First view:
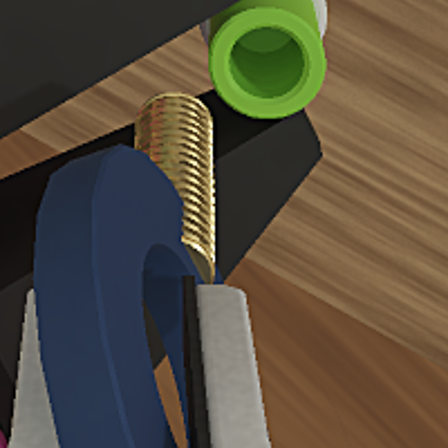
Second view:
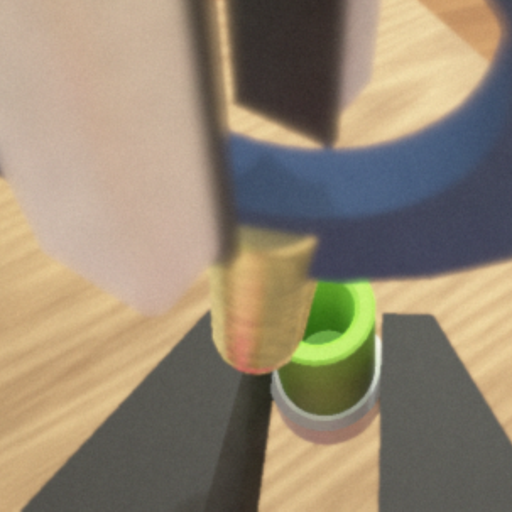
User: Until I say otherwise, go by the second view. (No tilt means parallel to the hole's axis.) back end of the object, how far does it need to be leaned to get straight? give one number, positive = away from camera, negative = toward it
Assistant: +7°
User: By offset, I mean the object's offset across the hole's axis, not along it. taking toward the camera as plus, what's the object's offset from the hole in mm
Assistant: +8 mm
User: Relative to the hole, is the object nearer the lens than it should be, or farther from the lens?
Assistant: Nearer
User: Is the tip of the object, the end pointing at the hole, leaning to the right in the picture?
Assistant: No
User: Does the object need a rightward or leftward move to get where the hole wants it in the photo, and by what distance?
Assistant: Rightward, 6 mm
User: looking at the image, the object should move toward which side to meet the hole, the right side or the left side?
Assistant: the right side
